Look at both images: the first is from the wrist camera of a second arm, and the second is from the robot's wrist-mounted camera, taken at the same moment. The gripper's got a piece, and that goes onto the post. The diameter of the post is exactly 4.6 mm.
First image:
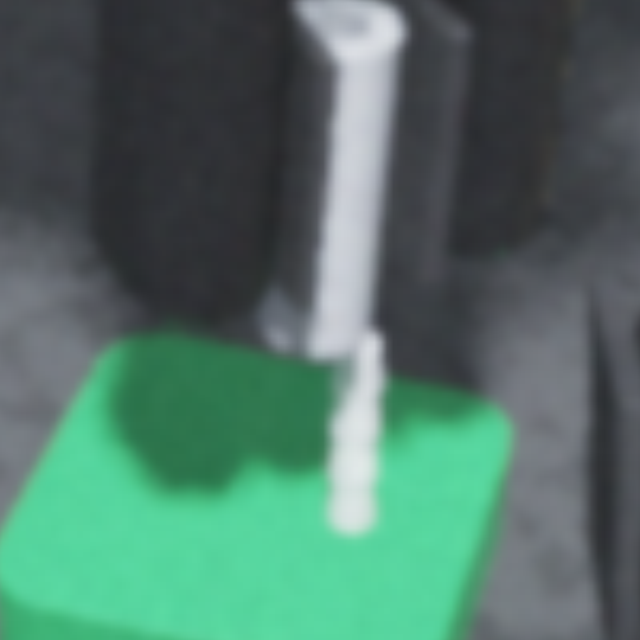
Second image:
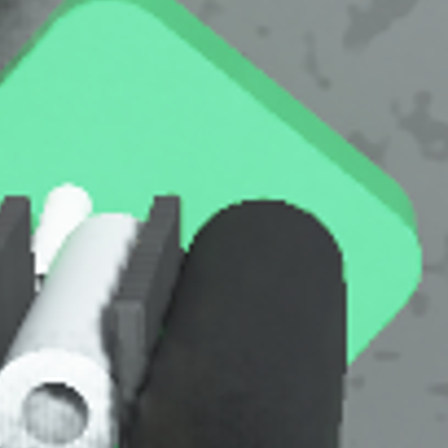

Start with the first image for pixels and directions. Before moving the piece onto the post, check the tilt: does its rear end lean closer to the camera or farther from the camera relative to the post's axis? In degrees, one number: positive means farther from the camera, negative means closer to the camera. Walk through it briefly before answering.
Leading end at [313, 325]
30 mm back along its center line: [340, 48]
If it were straight, that would be at [322, 51]
The difference has a component of 4.1 px farther from the camera
At about 6.44 px/mm, that's 4.1 / 6.44 = 0.6 mm
Its rear end leans asin(0.6 / 30) = 1° that way, so its leading end points closer to the camera
Answer: 1
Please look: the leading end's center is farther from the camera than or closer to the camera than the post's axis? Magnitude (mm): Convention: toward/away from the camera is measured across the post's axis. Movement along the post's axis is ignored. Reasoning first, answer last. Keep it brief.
The first image: leading end at [313, 325], post at [358, 342]
The second image: leading end at [114, 266], post at [43, 284]
Let g be the gap along the axis, d the offset away from the first image's camera, and s the offset to the right in the first image
s ≈ -4.3 mm
In the first image it looks 1.4 mm out along the axis: 0.77 g + 0.64 d + 0.01 s = 1.4
In the second image it looks -3.1 mm out along the axis: 0.35 g + 0.92 d - 0.14 s = -3.1
Solving: g = 7.6 mm, d = -6.9 mm
Answer: 6.9 mm closer
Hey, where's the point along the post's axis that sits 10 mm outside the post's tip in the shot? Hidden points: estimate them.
[362, 260]
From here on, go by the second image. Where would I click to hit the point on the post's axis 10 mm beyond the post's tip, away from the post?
[31, 324]
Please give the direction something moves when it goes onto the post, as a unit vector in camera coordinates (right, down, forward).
[-0.08, -0.25, 0.96]
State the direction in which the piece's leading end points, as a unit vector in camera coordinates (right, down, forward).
[-0.03, -0.25, 0.97]
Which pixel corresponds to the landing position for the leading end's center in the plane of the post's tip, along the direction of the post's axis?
[121, 238]
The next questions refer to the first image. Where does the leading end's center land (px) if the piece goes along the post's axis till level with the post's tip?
[311, 388]
